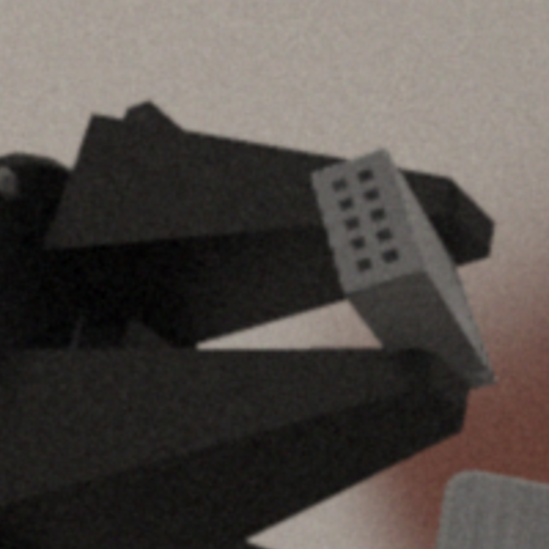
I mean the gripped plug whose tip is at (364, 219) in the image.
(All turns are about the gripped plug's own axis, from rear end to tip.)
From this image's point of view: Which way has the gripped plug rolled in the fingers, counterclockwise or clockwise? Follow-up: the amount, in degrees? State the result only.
counterclockwise, 20.9°

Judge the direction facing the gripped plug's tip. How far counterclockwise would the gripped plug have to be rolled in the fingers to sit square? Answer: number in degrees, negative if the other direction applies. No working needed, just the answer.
-20.9

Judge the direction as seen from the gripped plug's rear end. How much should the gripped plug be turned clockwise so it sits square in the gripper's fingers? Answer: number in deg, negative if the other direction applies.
-20.9
